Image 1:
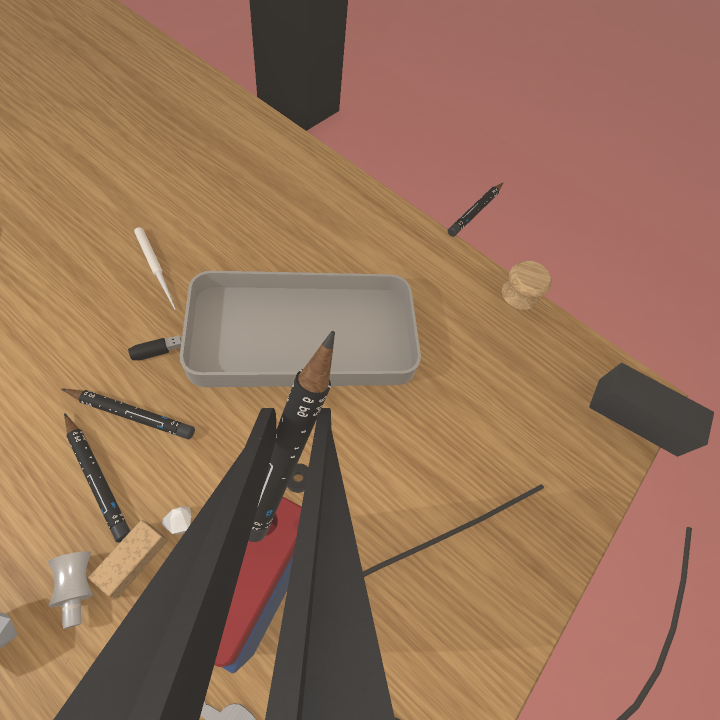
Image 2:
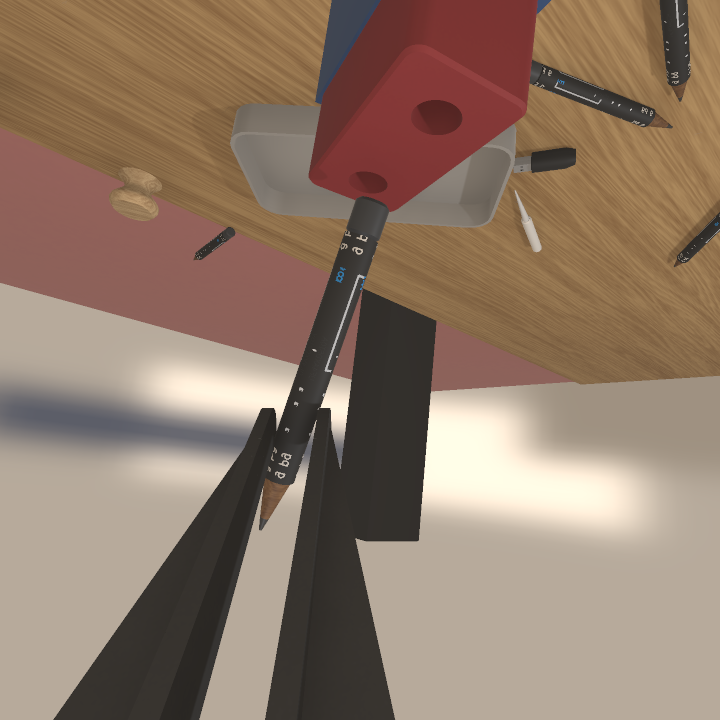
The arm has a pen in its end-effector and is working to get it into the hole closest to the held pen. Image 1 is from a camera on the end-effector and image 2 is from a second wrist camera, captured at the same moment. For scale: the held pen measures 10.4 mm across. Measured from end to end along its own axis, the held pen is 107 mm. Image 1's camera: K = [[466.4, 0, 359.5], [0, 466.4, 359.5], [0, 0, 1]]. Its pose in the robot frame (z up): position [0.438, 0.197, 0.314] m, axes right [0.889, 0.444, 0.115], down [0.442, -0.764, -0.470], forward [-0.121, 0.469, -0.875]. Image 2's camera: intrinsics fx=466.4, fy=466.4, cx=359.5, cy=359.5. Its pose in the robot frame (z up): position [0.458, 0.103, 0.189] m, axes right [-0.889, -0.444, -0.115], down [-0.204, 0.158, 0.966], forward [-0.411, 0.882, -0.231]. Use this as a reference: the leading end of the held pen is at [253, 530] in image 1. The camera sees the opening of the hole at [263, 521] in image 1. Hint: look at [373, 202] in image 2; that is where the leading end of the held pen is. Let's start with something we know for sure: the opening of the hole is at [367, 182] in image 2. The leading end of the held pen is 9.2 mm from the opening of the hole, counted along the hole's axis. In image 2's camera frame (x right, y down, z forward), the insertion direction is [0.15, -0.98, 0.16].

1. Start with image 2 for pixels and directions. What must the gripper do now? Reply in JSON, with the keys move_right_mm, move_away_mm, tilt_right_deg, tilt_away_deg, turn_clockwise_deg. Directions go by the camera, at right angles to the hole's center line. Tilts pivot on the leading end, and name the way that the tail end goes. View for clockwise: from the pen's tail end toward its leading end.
{"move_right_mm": -2.6, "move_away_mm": 6.1, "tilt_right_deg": 10, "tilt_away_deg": -16, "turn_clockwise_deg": 0}

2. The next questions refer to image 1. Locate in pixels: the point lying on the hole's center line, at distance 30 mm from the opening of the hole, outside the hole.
[261, 502]

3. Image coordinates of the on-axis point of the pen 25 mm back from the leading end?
[266, 498]

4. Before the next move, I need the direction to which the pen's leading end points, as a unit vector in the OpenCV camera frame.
[-0.33, 0.71, 0.62]

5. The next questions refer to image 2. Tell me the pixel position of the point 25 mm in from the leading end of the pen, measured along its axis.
[345, 283]

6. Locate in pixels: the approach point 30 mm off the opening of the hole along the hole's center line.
[353, 275]

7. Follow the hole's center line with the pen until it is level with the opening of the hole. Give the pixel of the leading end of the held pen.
[378, 173]

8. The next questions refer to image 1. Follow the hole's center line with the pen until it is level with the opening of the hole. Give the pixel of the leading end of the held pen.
[254, 535]
